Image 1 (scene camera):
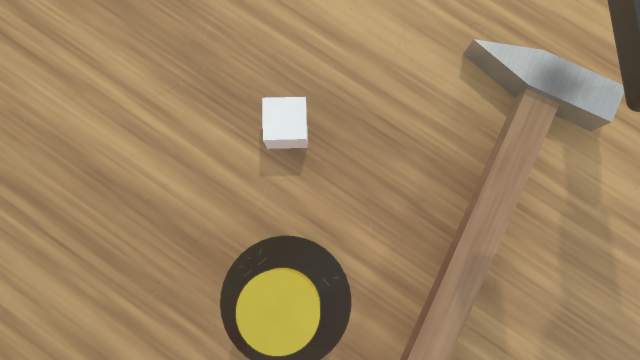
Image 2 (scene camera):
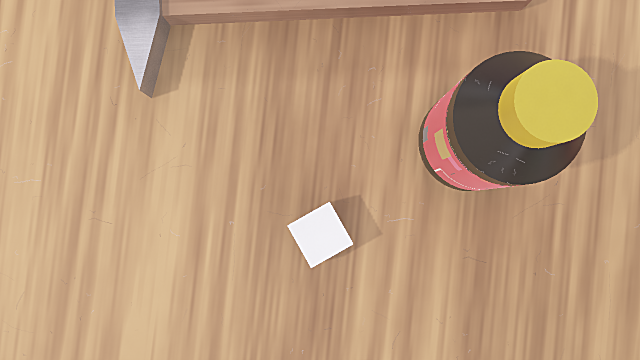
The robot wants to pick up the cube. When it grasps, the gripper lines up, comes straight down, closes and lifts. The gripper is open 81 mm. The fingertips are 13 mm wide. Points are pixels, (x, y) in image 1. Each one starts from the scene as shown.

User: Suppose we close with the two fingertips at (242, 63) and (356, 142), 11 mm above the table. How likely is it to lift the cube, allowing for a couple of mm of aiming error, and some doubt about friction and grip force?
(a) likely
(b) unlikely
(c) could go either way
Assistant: b

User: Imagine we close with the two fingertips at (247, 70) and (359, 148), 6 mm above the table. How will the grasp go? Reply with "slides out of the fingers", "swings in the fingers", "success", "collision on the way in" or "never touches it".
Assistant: slides out of the fingers

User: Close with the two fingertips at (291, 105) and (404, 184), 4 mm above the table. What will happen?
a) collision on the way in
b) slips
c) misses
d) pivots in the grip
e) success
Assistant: a

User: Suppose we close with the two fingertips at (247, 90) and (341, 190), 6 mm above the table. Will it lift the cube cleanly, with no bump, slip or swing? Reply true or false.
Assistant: true

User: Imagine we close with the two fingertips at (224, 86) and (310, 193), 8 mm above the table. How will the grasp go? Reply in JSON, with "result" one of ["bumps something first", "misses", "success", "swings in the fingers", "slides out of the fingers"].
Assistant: {"result": "slides out of the fingers"}
